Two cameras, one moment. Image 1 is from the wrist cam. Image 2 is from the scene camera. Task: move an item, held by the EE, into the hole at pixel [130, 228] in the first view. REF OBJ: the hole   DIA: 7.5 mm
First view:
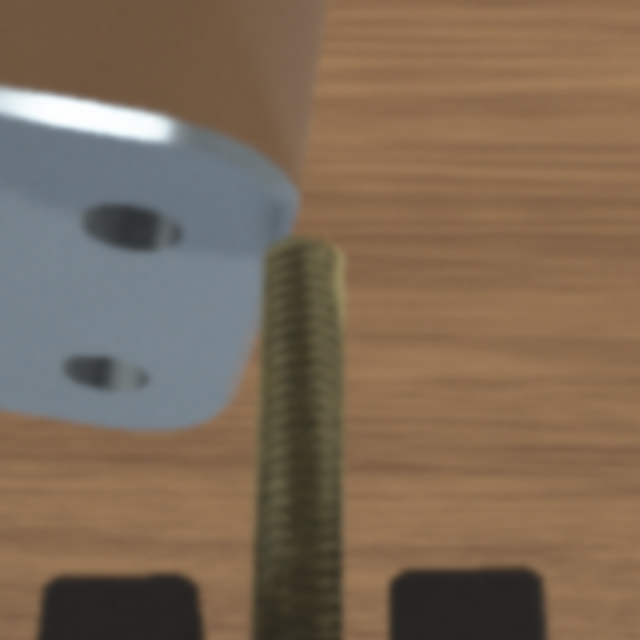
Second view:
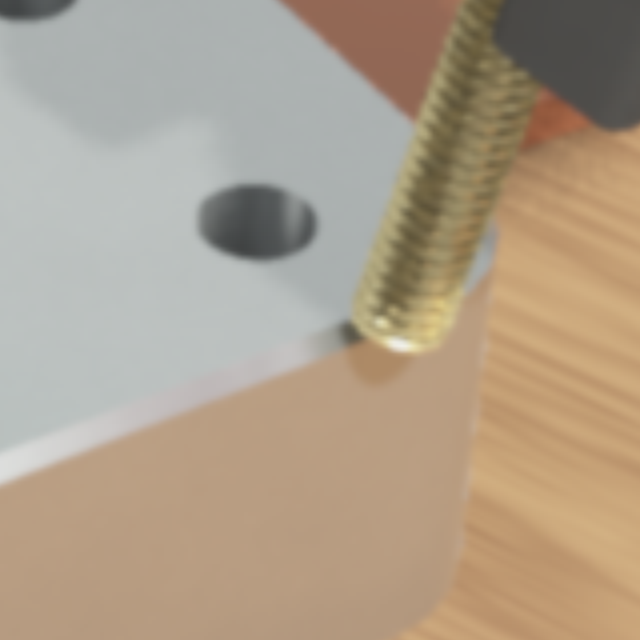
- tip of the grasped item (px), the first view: (303, 257)
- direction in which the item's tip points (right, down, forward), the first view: [-0.02, -0.70, 0.71]
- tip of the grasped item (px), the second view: (398, 321)
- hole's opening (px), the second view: (256, 222)
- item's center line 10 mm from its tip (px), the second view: (447, 188)
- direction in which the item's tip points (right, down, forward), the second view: [-0.18, 0.78, 0.60]
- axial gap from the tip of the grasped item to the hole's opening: 0.7 mm
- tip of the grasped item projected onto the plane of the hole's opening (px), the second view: (397, 330)
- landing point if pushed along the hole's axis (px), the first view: (304, 248)

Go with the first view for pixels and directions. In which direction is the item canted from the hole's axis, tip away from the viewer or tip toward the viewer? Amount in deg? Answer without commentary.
11 deg away

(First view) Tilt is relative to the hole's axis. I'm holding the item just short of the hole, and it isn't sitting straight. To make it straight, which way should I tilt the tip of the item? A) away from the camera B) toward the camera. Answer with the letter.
B
